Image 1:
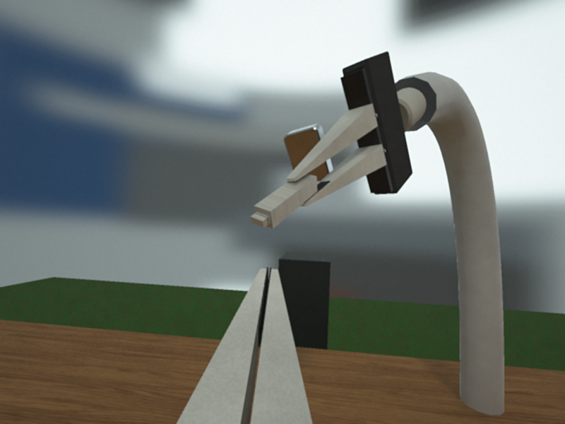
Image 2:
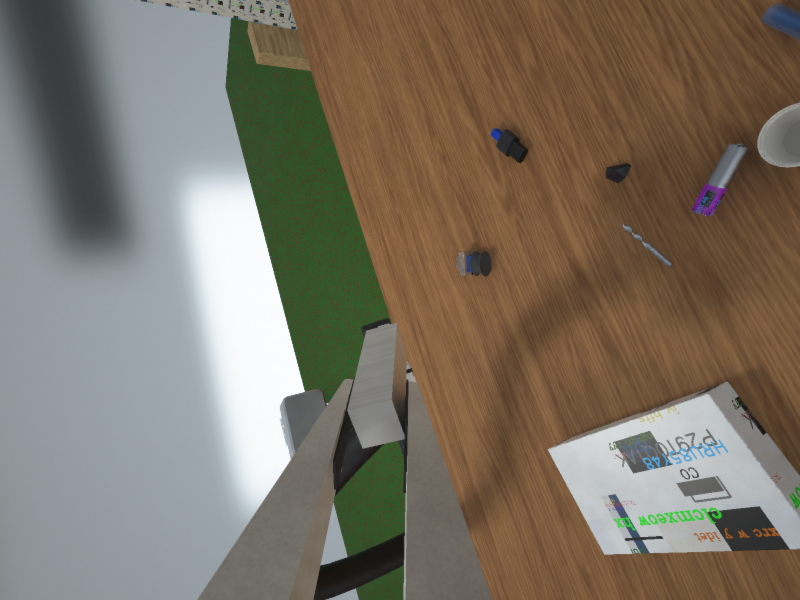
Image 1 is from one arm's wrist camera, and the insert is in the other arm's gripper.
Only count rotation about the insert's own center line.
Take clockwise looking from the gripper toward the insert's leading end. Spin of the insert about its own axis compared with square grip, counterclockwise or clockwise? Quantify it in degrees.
Counterclockwise, 18 degrees
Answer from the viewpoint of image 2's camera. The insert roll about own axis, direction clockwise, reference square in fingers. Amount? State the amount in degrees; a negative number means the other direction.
-18
